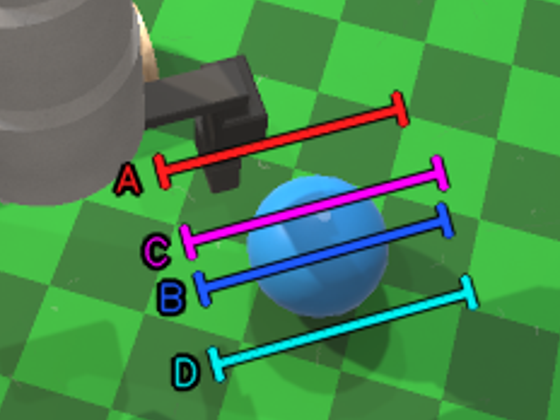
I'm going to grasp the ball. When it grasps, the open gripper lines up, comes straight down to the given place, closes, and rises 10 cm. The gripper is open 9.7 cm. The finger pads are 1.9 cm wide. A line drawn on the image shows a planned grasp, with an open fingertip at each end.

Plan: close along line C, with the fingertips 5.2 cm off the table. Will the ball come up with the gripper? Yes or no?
No
